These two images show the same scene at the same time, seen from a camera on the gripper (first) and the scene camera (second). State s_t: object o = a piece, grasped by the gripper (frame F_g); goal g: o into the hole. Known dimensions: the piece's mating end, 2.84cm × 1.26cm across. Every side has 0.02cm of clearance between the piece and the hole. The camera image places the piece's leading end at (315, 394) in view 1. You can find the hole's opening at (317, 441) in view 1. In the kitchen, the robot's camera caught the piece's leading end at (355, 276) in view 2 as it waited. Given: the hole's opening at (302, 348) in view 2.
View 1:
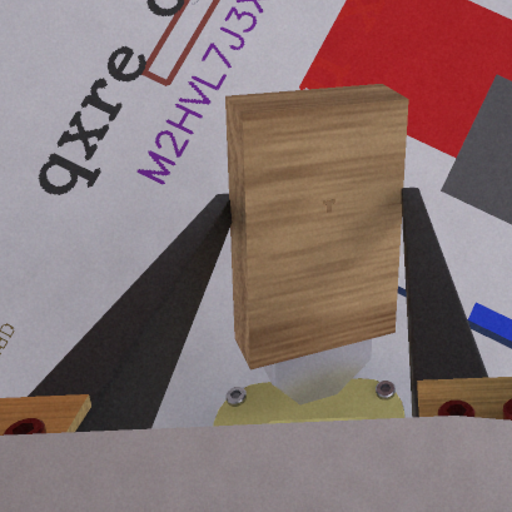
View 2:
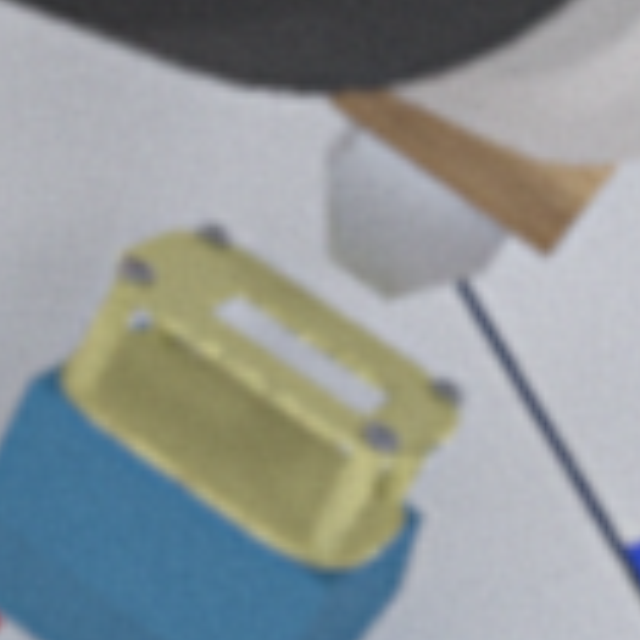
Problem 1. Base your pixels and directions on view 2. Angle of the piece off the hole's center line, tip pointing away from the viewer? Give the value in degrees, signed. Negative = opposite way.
-15
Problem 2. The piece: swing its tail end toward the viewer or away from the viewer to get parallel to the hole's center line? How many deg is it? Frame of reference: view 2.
toward, 15 degrees
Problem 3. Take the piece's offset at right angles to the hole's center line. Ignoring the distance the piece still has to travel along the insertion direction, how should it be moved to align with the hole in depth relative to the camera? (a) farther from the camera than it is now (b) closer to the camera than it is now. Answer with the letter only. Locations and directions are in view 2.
b
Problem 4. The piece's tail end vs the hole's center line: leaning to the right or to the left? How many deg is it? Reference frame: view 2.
right, 8 degrees
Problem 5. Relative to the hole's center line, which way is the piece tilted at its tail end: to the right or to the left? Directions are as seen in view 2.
right
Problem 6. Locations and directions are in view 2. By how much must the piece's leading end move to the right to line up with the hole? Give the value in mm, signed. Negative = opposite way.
-1.9
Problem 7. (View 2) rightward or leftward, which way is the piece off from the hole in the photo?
rightward
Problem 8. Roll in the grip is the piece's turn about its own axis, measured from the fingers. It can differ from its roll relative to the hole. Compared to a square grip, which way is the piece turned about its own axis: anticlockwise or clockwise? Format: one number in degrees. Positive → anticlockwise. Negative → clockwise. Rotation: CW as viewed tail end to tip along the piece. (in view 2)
26
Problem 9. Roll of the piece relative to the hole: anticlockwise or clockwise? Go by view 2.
anticlockwise
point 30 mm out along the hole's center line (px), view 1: (306, 376)
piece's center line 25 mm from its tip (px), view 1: (316, 318)
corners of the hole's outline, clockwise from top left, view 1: (268, 423), (368, 418), (367, 460), (263, 465)
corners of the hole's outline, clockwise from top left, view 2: (207, 306), (242, 288), (395, 391), (364, 412)
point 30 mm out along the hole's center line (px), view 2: (391, 185)
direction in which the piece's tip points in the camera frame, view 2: [-0.58, 0.80, 0.13]
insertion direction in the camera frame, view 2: [-0.41, 0.83, 0.36]
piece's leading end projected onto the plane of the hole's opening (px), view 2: (321, 338)
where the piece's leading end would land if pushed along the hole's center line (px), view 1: (319, 418)
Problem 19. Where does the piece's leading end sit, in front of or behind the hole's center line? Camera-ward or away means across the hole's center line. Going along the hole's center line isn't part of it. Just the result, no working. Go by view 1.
behind
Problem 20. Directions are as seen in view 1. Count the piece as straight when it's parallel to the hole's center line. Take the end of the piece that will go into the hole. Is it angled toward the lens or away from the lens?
Toward the lens
